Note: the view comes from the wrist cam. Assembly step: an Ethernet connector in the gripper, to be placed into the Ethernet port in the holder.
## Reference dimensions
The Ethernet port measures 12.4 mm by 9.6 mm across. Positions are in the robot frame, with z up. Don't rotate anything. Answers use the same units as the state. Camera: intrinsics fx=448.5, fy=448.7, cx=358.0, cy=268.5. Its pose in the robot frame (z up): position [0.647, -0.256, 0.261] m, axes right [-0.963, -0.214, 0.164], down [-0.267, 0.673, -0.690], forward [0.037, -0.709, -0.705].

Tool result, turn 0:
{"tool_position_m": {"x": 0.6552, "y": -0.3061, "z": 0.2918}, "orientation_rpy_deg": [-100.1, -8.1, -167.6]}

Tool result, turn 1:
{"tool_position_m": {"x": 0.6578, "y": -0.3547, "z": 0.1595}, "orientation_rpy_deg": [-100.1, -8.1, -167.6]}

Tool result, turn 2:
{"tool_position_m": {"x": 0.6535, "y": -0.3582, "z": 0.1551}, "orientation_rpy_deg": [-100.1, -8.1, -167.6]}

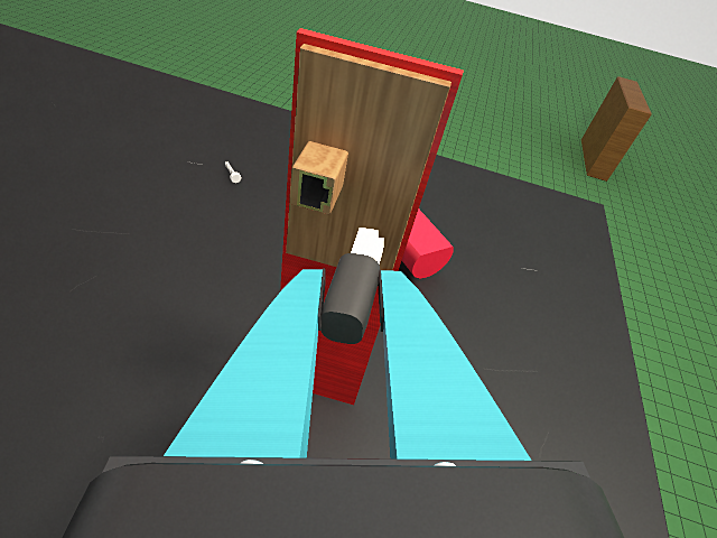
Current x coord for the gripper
0.6535
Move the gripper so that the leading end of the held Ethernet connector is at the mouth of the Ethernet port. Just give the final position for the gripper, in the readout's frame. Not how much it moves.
{"x": 0.6761, "y": -0.3584, "z": 0.1694}
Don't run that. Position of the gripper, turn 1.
{"x": 0.6578, "y": -0.3547, "z": 0.1595}
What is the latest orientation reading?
[-100.1, -8.1, -167.6]
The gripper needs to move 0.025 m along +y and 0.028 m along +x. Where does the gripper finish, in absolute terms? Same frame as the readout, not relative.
{"x": 0.6815, "y": -0.3332, "z": 0.1551}
